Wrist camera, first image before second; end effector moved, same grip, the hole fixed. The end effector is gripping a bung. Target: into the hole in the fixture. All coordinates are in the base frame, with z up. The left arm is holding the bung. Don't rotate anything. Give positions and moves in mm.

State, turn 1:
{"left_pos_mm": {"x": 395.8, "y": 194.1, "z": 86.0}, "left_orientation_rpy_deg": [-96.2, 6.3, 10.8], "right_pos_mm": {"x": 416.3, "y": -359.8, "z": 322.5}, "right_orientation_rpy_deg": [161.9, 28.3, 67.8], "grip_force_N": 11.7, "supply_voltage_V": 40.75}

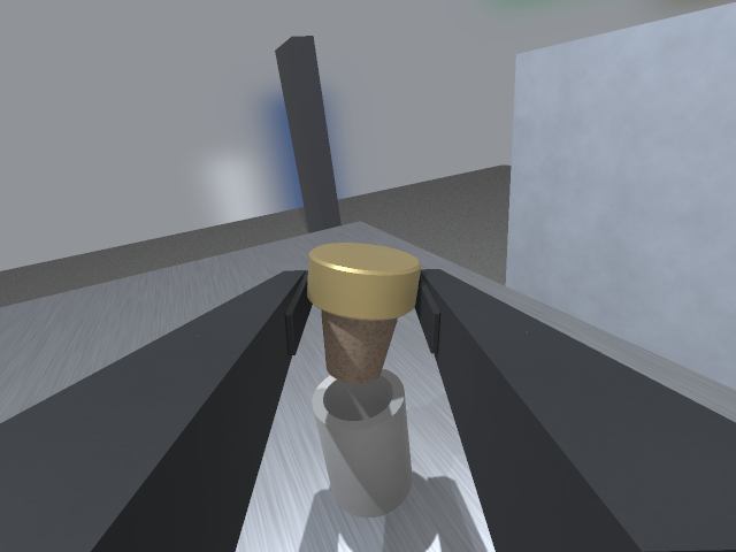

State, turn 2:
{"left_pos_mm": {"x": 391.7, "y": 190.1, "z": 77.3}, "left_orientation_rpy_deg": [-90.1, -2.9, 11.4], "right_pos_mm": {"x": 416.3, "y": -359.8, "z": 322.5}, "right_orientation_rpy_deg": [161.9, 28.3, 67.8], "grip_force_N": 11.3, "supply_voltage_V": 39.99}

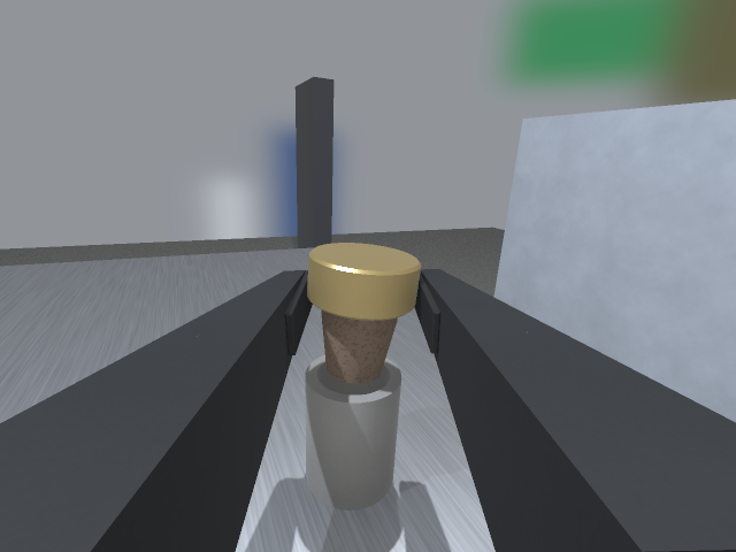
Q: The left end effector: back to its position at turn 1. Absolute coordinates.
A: {"x": 395.8, "y": 194.1, "z": 86.0}
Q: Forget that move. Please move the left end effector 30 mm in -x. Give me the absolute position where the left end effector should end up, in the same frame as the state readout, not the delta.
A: {"x": 361.7, "y": 190.1, "z": 77.3}
